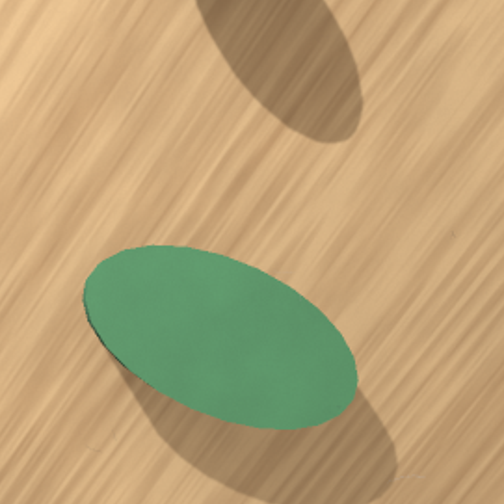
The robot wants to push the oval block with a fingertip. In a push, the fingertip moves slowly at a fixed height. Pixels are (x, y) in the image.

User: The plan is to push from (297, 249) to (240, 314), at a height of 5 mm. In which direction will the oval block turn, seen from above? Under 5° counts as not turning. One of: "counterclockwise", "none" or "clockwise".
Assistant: none
